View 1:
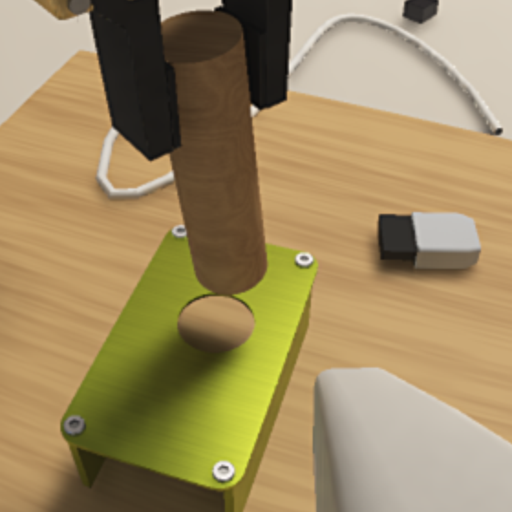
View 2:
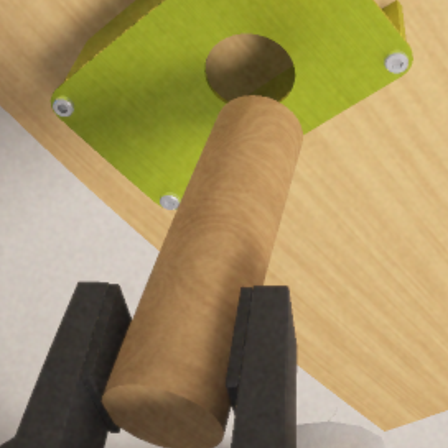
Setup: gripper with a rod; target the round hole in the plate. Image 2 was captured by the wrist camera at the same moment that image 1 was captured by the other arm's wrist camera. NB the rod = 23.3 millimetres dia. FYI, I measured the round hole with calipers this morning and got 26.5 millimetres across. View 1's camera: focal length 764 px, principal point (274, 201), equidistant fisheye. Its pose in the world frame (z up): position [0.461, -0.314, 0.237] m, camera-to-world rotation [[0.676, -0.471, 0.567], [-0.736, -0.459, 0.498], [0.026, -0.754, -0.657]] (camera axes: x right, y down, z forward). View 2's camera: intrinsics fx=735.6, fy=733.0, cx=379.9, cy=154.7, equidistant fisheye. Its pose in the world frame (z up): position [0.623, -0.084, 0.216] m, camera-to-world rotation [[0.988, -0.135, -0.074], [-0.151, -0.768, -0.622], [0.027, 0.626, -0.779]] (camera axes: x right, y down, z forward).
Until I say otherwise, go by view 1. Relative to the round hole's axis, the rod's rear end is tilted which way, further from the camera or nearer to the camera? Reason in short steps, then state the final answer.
If it were straight, the rod would be seen about 44° from end-on
It's seen about 40° from end-on
Its rear end leans 44 - 40 = 4° nearer to the camera, so its leading end points further from the camera
=> Nearer

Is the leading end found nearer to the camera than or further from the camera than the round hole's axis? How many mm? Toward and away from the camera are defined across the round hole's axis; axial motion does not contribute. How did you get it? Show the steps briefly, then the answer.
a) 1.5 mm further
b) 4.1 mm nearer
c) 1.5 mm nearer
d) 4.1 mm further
View 1: leading end at (230, 265), round hole at (215, 321)
View 2: leading end at (259, 132), round hole at (249, 73)
Let g be the gap along the axis, d the offset away from view 1's camera, and s the offset to the right in view 1
s ≈ 5.6 mm
In view 1 it looks 17.5 mm out along the axis: 0.64 g + 0.77 d - 0.01 s = 17.5
In view 2 it looks 14.4 mm out along the axis: 0.55 g - 0.79 d + 0.26 s = 14.4
Solving: g = 25.7 mm, d = 1.5 mm
=> a

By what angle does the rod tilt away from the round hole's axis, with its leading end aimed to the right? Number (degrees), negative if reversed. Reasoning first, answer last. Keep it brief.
Leading end at (230, 265)
50 mm back along its center line: (211, 147)
If it were straight, that would be at (228, 138)
The difference has a component of 17.3 px to the left
At about 3.68 px/mm, that's 17.3 / 3.68 = 4.7 mm
Its rear end leans asin(4.7 / 50) = 5° that way, so its leading end points to the right
=> 5
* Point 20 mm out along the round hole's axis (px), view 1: (214, 281)
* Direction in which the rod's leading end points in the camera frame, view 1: [0.06, 0.70, 0.71]
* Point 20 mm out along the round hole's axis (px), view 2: (240, 113)
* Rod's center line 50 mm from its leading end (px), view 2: (209, 274)
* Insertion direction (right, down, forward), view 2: [-0.03, -0.63, 0.78]
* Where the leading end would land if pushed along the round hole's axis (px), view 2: (268, 78)
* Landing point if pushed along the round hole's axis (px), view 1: (232, 318)

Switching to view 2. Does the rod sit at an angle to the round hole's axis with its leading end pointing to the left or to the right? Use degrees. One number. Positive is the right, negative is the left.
7

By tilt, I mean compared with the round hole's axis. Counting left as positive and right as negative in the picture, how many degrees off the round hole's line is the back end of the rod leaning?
7°

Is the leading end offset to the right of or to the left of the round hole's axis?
Right

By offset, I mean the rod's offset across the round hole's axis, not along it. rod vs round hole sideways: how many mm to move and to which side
5.7 mm, left
